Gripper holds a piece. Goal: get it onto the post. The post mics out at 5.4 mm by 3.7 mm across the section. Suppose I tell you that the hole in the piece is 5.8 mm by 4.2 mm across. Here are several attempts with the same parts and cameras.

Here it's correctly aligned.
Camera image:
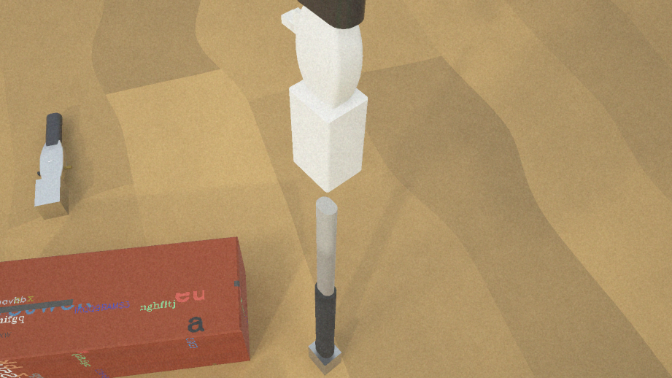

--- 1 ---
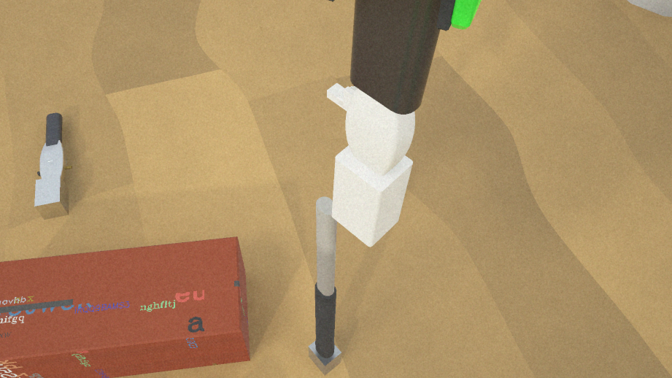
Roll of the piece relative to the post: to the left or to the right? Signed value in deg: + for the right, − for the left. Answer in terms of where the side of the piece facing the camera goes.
7

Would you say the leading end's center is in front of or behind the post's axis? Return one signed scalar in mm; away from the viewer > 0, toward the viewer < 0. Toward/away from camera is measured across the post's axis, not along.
-6

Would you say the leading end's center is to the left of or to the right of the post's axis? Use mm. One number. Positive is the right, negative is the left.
8
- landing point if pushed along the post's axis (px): (363, 231)
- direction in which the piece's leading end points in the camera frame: [-0.02, 0.56, 0.83]

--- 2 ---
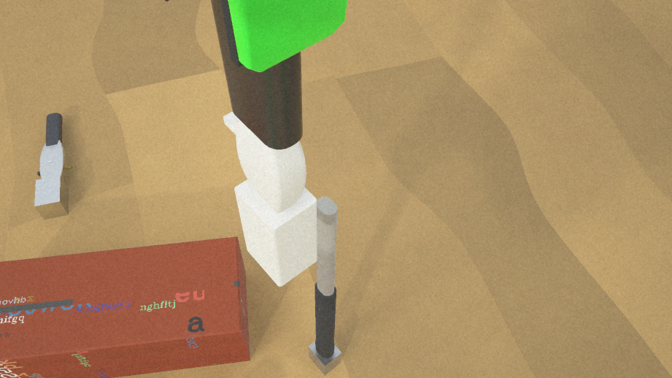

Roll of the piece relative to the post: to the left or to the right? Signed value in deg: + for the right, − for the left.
0

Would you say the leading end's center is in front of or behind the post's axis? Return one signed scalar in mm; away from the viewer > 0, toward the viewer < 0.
-16

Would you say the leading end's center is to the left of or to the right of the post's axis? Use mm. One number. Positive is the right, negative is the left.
-10
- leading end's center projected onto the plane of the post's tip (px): (284, 273)
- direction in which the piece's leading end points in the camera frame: [0.00, 0.59, 0.81]

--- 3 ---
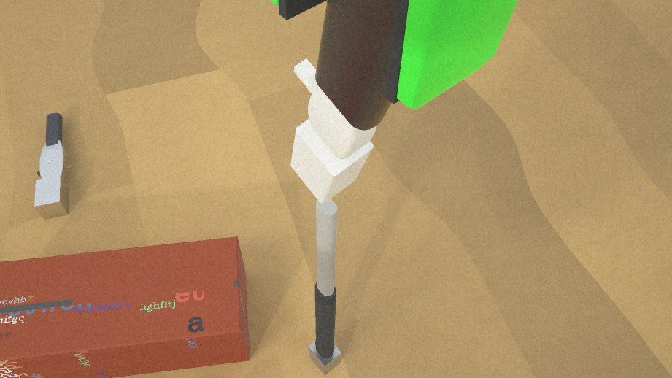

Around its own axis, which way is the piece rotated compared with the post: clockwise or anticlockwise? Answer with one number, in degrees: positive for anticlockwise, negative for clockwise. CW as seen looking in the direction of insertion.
0

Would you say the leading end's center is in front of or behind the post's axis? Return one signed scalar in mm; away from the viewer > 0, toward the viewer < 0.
1

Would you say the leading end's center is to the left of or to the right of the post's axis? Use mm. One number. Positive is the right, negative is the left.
-1
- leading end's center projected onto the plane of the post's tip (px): (323, 201)
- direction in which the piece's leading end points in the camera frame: [-0.10, 0.26, 0.96]

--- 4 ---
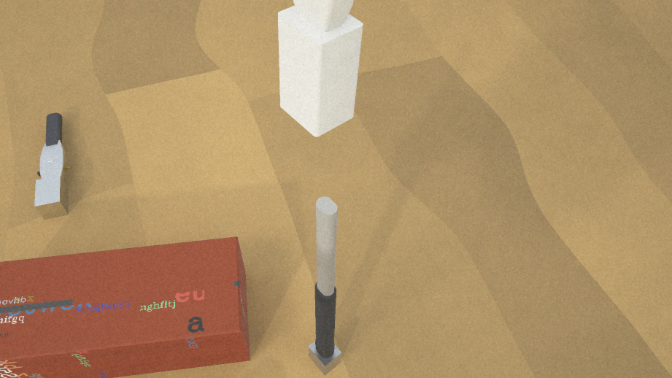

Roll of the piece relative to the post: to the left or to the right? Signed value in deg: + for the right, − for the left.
0

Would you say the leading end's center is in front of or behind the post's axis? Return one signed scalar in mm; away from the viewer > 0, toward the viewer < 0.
3

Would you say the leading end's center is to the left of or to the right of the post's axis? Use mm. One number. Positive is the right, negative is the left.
-2
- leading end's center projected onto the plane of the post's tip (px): (317, 195)
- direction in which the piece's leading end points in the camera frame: [-0.04, 0.64, 0.77]

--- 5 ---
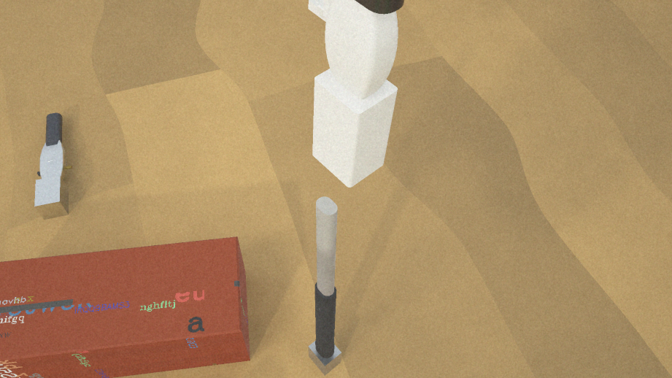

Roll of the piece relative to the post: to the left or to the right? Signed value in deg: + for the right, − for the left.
1

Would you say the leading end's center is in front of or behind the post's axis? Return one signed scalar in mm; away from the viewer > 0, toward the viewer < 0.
-2

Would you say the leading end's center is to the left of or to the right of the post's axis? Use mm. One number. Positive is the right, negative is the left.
4
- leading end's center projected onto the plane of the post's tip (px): (344, 212)
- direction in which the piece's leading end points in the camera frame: [-0.03, 0.59, 0.81]

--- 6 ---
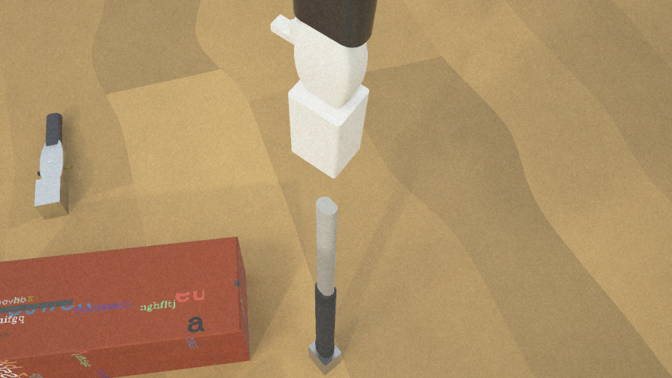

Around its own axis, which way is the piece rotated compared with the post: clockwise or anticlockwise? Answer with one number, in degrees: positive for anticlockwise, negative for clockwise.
14

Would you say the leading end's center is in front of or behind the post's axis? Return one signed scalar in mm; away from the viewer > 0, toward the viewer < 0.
3

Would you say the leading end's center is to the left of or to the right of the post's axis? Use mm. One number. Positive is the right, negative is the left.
0
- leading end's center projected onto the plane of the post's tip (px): (325, 194)
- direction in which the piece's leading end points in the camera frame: [-0.02, 0.42, 0.91]

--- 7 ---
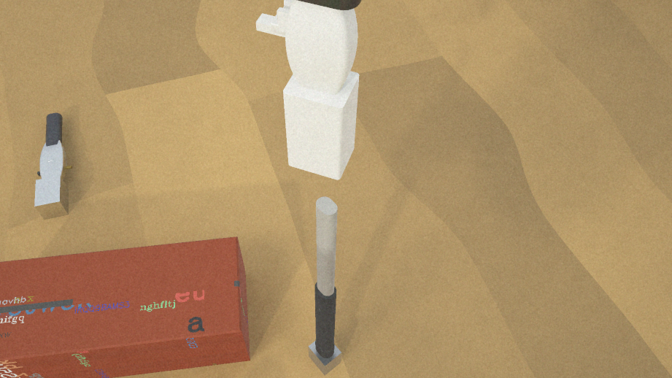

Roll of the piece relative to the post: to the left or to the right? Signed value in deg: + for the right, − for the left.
30

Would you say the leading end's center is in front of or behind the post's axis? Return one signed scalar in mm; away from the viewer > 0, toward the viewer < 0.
1

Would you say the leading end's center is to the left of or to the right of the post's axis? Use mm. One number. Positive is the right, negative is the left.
-1
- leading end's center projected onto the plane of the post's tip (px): (321, 200)
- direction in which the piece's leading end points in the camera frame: [0.00, 0.59, 0.81]
